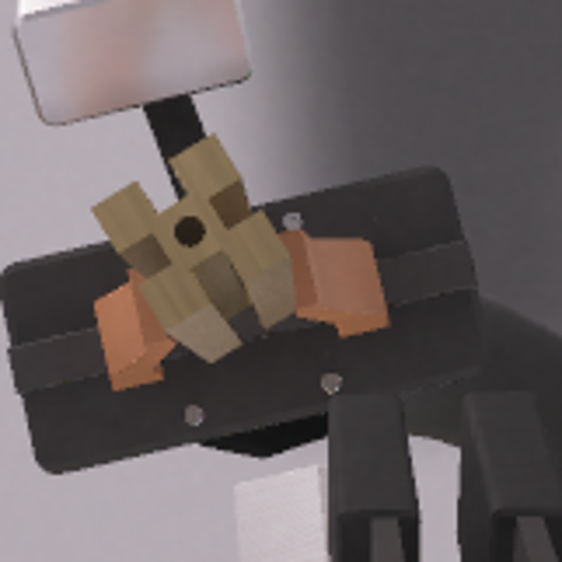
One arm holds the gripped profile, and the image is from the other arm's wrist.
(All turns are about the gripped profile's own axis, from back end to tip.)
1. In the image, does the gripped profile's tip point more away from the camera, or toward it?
toward
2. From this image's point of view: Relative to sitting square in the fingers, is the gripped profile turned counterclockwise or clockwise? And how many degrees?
counterclockwise, 18.4°
